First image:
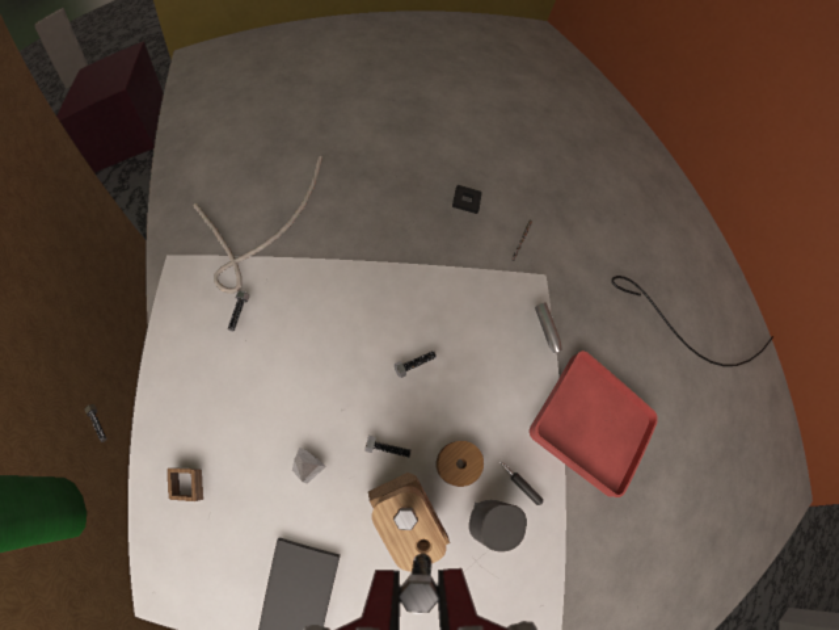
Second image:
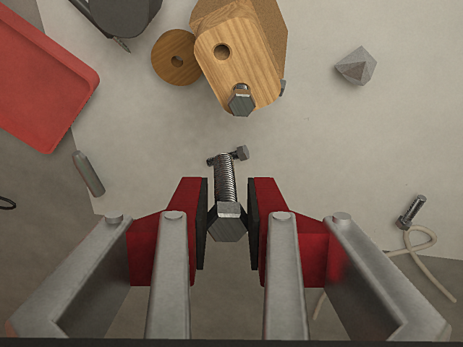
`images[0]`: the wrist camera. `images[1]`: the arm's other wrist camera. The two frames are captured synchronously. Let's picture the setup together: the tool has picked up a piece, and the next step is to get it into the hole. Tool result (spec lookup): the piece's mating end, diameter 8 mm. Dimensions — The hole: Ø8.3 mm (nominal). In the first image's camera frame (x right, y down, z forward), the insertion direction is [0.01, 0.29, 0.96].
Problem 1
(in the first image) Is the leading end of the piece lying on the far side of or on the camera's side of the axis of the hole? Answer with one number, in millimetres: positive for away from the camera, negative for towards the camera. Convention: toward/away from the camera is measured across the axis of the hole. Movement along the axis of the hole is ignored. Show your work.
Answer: The first image: leading end at (422, 561), hole at (423, 545)
The second image: leading end at (223, 160), hole at (221, 53)
Let g be the gap along the axis, d the offset away from the first image's camera, and s the offset to the right in the first image
s ≈ -1.0 mm
In the first image it looks 6.9 mm out along the axis: 0.31 g + 0.95 d + 0.01 s = 6.9
In the second image it looks 39.8 mm out along the axis: 0.35 g - 0.93 d + 0.08 s = 39.8
Solving: g = 71.4 mm, d = -16.0 mm
So: -16.0

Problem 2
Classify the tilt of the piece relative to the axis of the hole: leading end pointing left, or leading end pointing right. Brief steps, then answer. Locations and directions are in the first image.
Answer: Leading end at (422, 561)
30 mm back along its center line: (419, 588)
If it were straight, that would be at (423, 588)
The difference has a component of 4.0 px left
At about 2.91 px/mm, that's 4.0 / 2.91 = 1.4 mm
Its tail end leans asin(1.4 / 30) = 3° that way, so its leading end points right
So: right
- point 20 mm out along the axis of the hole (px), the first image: (424, 556)
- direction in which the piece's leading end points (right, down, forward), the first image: [0.05, 0.29, 0.95]
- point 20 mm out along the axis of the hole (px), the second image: (221, 69)
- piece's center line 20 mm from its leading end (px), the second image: (225, 193)
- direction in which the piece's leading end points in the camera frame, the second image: [-0.03, -0.61, 0.79]
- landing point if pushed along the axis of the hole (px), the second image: (225, 82)
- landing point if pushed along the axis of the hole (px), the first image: (420, 522)

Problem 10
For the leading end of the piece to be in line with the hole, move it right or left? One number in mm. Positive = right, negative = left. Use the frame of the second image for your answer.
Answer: -2.1

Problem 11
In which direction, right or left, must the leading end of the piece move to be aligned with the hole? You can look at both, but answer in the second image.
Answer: left
